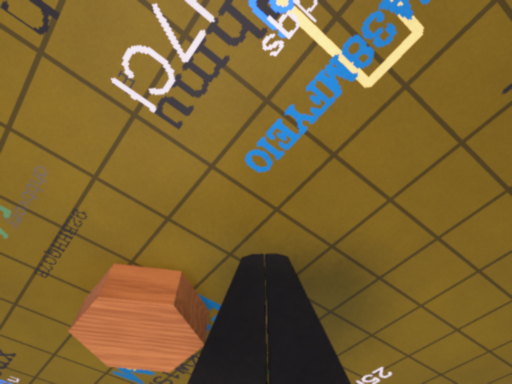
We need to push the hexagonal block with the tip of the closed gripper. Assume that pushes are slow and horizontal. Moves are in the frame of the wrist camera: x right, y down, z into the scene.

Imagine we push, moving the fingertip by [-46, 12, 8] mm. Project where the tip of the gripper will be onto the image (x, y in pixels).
[135, 287]

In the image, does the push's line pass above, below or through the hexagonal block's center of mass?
Above it

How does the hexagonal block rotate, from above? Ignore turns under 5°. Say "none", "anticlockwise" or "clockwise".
anticlockwise

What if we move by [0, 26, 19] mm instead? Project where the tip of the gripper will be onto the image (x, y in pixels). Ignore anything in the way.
[263, 314]
